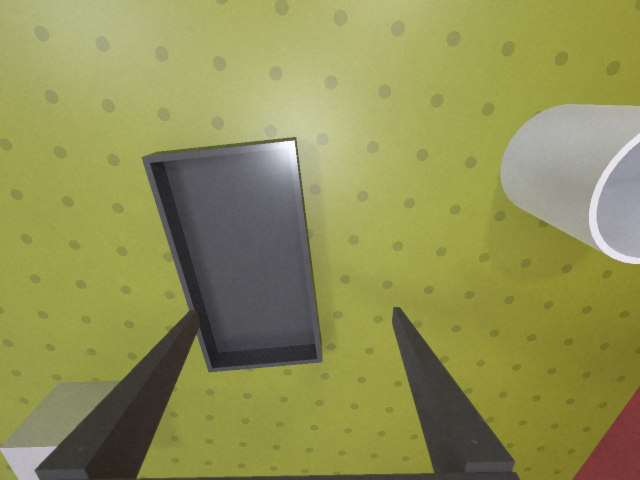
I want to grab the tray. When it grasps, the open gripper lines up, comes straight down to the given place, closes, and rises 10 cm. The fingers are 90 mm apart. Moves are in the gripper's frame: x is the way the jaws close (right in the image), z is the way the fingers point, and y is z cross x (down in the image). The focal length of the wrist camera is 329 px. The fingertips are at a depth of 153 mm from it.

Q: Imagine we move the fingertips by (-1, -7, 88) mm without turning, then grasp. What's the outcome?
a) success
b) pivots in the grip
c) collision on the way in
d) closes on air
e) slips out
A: a

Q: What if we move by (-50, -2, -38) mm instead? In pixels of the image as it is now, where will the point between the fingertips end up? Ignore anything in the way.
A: (149, 379)

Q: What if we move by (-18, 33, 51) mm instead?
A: (273, 310)

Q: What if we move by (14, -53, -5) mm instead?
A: (326, 209)

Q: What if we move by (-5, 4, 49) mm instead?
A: (292, 271)

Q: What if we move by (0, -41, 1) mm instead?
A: (292, 232)

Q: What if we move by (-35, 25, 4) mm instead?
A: (229, 353)

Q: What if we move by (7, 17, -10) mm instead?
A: (311, 360)
